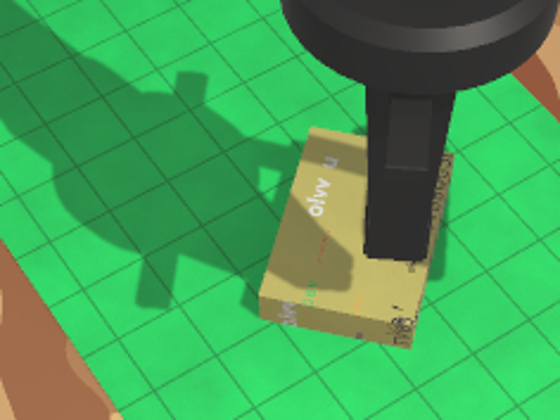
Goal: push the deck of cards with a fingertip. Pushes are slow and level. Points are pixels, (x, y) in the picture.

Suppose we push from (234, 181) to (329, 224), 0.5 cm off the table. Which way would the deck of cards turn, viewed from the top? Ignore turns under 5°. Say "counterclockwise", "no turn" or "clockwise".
no turn
